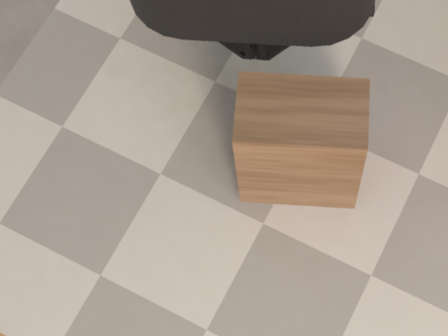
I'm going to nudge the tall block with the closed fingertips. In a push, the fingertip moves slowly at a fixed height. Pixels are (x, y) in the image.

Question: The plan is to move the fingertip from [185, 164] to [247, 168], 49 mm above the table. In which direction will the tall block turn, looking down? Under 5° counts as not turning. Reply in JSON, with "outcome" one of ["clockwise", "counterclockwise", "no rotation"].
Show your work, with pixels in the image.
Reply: In the image, it goes mostly right.
The center of mass is at [300, 144]. Projected to the push's height, it's at [300, 137].
The push's line passes below the center of mass.
Pushing right, below the center of mass, turns it counterclockwise.
Answer: {"outcome": "counterclockwise"}
